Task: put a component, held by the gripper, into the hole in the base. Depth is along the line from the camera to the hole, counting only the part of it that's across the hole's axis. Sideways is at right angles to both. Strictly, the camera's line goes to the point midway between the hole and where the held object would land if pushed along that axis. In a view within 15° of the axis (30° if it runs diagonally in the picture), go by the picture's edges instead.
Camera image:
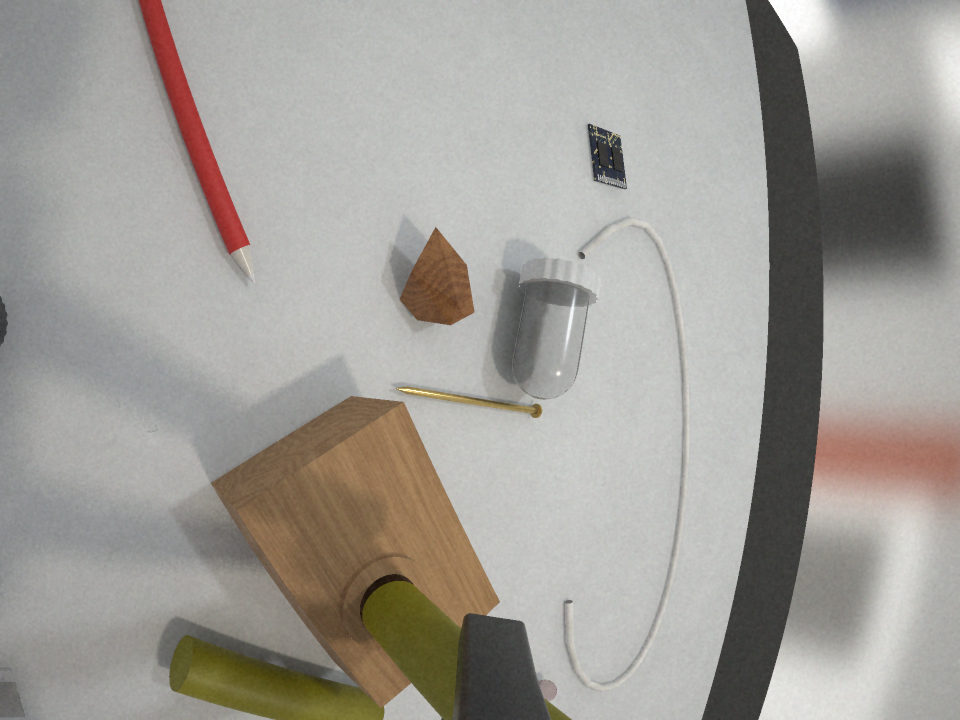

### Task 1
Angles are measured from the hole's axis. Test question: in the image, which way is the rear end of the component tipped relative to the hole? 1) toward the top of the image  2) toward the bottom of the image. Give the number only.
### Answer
2

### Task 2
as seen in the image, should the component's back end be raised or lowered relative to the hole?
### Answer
it should be raised.

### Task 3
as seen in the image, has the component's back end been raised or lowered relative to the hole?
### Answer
it's been lowered.

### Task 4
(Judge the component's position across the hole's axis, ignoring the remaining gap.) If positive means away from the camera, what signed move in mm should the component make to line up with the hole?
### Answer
+0.9 mm

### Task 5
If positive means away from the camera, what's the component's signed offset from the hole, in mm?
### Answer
-0.9 mm

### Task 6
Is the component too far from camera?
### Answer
No

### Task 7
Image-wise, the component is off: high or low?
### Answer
Low

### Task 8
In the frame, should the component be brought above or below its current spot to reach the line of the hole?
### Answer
Above

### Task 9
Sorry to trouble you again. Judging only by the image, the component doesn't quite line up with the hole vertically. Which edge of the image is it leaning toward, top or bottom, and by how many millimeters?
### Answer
Bottom, 0.6 mm
